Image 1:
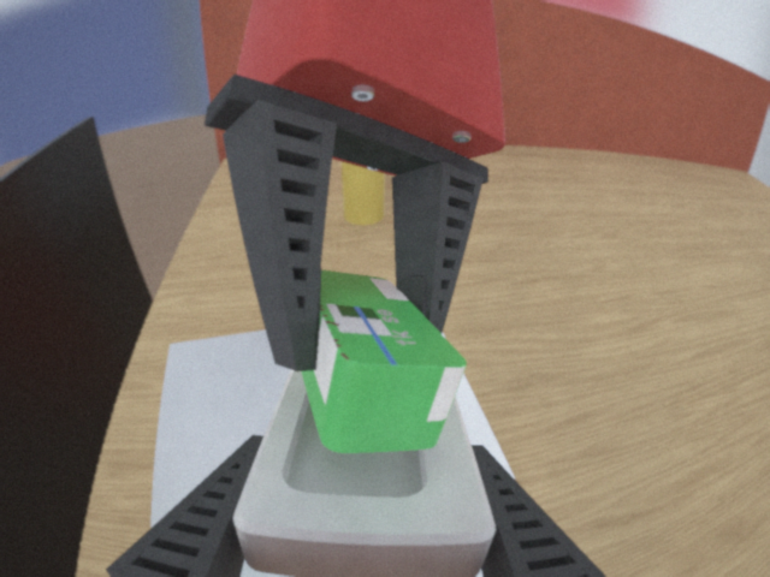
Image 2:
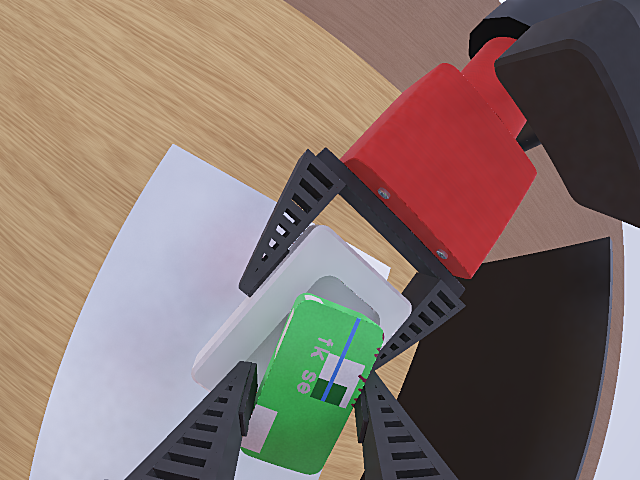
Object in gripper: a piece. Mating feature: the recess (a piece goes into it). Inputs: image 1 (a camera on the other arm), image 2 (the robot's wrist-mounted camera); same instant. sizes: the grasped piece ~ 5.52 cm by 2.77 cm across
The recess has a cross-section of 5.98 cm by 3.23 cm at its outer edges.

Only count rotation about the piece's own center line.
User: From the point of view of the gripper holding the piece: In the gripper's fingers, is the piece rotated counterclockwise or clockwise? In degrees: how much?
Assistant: Clockwise, 19°
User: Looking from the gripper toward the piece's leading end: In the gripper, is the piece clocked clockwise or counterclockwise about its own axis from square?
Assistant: Clockwise
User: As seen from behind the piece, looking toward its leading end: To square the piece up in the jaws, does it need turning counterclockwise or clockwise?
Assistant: Counterclockwise
